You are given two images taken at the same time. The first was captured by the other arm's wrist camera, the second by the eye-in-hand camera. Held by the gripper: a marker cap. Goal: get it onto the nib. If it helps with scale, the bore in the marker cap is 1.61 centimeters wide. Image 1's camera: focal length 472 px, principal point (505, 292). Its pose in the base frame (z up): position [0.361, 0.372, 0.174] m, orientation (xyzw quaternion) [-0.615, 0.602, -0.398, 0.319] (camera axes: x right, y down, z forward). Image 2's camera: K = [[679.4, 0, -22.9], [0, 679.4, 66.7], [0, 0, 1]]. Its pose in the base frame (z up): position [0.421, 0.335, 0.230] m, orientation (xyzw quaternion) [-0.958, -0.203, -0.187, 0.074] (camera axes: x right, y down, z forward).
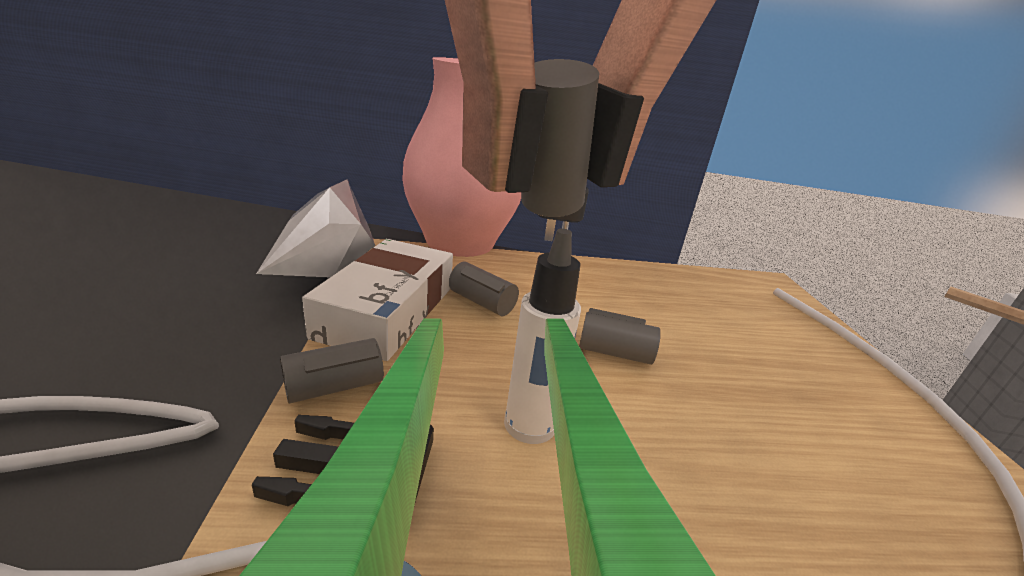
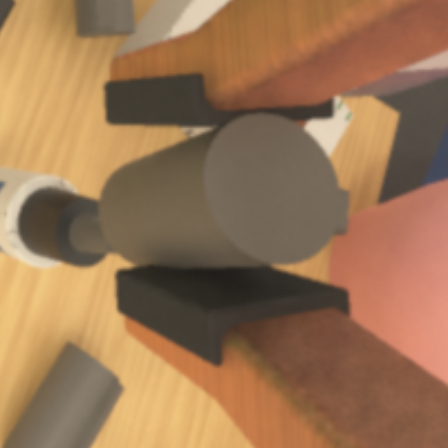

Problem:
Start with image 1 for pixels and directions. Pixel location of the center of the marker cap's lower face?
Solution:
(552, 199)
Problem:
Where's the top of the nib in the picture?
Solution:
(564, 231)
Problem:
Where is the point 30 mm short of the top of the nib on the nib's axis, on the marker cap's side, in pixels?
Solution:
(582, 131)
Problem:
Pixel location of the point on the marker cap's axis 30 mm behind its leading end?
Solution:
(558, 96)
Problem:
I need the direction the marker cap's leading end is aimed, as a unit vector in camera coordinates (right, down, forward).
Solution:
[0.02, 0.71, 0.70]
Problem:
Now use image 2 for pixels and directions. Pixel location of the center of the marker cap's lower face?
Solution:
(148, 213)
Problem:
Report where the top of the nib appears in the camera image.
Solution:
(115, 241)
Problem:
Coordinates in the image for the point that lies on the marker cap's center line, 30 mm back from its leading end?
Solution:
(247, 192)
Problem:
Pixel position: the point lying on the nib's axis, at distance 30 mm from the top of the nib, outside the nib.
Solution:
(234, 276)
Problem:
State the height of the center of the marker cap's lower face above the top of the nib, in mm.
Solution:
10.8 mm
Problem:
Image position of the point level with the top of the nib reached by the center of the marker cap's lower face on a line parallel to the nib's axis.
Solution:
(112, 205)
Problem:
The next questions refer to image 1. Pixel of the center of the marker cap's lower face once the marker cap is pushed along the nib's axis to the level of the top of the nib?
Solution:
(547, 233)
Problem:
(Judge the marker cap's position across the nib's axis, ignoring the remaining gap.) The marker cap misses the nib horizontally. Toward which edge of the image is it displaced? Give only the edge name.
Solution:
left
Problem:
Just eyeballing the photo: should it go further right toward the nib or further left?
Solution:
It should go further right.
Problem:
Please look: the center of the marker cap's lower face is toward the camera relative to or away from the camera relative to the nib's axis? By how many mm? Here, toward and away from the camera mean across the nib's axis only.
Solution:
toward, 4.1 mm
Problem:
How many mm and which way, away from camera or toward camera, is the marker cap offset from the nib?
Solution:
4.1 mm toward the camera.
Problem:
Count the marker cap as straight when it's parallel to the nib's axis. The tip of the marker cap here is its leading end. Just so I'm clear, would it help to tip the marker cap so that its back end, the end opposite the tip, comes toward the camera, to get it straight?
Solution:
No
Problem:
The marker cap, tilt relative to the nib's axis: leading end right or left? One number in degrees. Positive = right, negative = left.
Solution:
4.4
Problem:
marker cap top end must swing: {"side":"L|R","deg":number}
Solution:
{"side":"R","deg":4.4}
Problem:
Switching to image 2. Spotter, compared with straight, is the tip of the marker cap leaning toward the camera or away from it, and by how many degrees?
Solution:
Away from the camera, 14.4°
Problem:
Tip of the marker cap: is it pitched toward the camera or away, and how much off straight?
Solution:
Away, 14.4°
